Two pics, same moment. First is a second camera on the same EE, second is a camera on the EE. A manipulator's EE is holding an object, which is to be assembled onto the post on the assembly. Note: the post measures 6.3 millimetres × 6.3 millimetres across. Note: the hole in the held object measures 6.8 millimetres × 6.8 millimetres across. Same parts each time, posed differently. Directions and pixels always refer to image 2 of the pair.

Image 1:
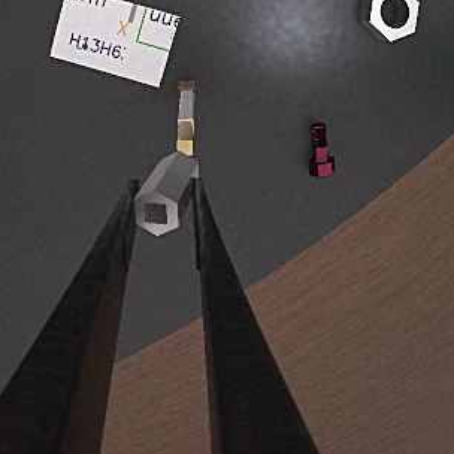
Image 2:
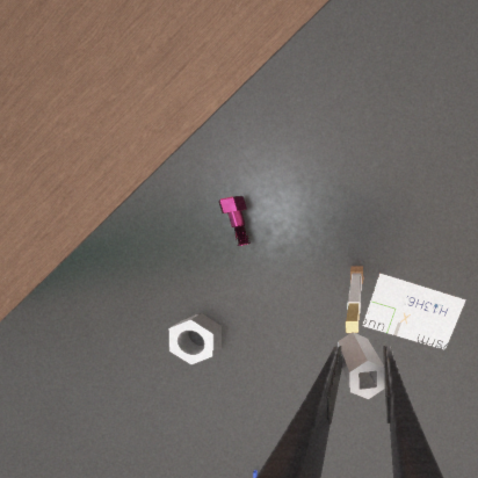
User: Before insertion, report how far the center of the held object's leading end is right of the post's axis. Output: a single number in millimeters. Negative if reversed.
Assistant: 1.4
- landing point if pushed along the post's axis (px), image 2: [354, 327]

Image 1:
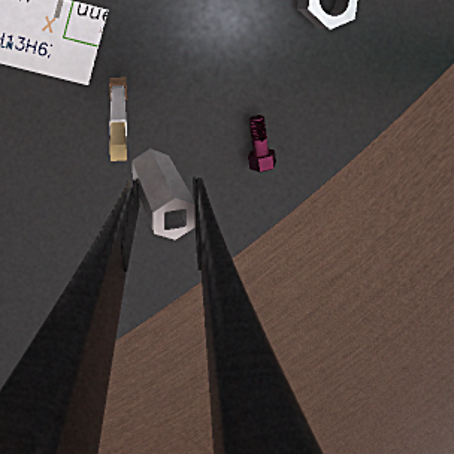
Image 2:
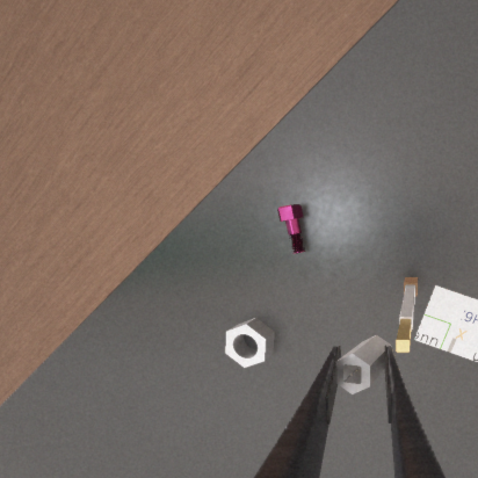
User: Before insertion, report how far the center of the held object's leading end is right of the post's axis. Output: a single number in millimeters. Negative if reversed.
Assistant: -11.4
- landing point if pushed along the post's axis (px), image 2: [379, 341]
